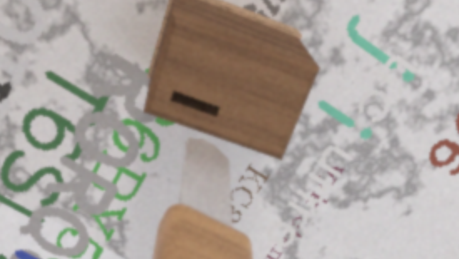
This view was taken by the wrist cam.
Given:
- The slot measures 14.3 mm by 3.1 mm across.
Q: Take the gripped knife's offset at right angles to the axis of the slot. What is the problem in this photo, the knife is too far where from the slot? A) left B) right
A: B

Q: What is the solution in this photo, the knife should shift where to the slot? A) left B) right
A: A

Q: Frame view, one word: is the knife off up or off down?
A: down

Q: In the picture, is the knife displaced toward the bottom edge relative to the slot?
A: Yes

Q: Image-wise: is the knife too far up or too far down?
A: Too far down

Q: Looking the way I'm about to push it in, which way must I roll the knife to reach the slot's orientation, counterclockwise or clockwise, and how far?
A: Counterclockwise, 8°.

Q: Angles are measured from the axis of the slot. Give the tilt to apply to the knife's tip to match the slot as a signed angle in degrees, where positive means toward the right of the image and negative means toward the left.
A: -2°

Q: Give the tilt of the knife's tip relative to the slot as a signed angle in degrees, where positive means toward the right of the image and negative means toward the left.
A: +2°
